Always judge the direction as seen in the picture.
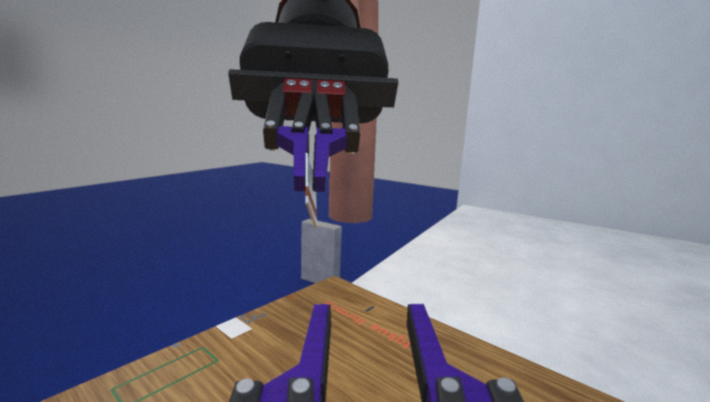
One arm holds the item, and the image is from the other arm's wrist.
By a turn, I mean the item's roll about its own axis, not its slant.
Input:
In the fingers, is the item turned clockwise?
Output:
no
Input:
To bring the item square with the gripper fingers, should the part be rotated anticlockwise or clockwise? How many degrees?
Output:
clockwise, 13°
